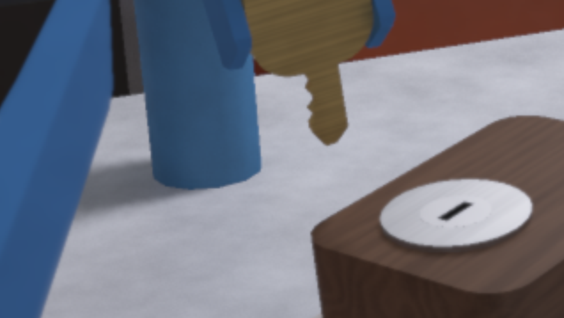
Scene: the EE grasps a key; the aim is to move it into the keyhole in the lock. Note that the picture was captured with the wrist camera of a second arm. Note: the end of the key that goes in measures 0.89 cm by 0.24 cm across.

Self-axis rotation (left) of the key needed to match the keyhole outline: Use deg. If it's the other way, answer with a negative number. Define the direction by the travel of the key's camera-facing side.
-26.6
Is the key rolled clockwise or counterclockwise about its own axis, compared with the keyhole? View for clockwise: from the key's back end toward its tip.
Clockwise
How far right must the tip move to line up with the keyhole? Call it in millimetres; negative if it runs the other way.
+24.8
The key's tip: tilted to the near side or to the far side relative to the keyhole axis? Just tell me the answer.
Far side
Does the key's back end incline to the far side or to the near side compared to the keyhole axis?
Near side
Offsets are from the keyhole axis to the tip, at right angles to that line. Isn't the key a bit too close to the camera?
No
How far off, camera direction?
21.2 mm too far from the camera.
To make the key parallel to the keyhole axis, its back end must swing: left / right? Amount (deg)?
Right, 1.8°
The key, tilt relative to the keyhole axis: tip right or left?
Right
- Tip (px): (329, 142)
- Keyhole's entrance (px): (455, 211)
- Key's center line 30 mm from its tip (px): (308, 17)
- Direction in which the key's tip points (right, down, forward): [0.15, 0.88, 0.44]
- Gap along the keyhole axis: 9.8 mm
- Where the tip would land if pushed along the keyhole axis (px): (335, 183)
